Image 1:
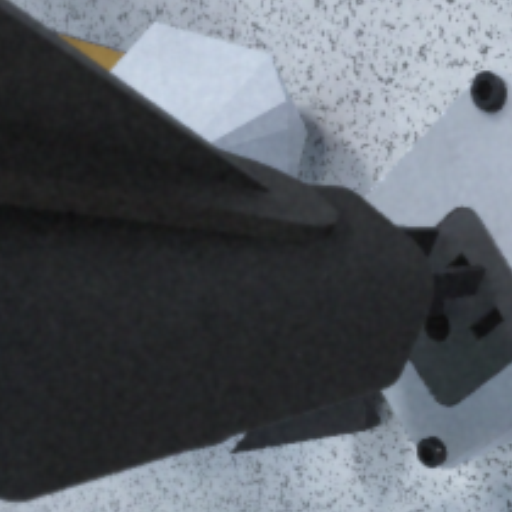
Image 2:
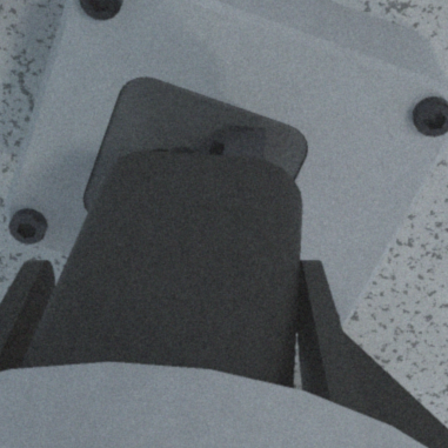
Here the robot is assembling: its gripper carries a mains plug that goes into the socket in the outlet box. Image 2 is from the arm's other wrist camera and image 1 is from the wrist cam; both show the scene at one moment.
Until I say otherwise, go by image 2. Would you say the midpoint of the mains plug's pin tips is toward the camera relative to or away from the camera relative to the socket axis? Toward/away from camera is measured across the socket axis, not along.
Toward
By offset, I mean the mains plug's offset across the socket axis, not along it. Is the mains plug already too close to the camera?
Yes
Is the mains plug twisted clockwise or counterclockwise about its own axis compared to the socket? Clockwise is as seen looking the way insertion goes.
Counterclockwise
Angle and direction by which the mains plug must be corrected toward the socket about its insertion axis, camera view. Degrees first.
20° clockwise
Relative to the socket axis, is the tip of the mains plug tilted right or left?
Right
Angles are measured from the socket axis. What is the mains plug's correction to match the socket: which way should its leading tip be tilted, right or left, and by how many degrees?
Left, 3 degrees
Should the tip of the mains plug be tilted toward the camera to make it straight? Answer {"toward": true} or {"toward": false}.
{"toward": false}
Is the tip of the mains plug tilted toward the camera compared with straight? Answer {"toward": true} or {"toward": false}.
{"toward": true}
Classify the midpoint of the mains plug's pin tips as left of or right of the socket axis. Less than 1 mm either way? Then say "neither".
Right
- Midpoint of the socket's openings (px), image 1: x=454, y=311
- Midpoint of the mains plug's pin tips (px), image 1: x=446, y=281
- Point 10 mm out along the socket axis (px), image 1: x=414, y=315
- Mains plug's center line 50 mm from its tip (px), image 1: x=121, y=319
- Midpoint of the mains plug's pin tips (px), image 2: x=217, y=158
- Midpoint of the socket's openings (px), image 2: x=192, y=176
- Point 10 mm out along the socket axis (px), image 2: x=187, y=209
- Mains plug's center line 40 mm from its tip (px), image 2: x=178, y=332
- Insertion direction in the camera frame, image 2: [0.06, -0.40, 0.92]
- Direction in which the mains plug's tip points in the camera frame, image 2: [0.12, -0.42, 0.90]
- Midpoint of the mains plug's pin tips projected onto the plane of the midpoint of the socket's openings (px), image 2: x=218, y=156
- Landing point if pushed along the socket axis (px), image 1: x=449, y=281
